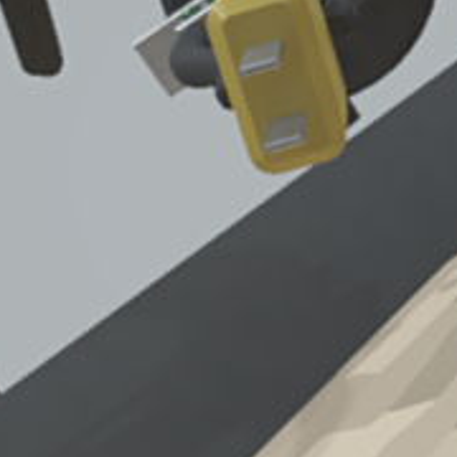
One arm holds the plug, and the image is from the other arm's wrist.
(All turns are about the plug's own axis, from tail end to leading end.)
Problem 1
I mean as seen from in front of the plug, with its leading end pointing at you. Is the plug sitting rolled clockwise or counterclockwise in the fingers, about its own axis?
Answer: clockwise
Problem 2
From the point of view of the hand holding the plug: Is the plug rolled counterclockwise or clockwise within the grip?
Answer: counterclockwise
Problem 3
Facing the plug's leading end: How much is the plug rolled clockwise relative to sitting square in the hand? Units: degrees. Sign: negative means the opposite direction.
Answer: 16.7
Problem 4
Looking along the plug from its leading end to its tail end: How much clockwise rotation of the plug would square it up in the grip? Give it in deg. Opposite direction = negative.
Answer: -16.7
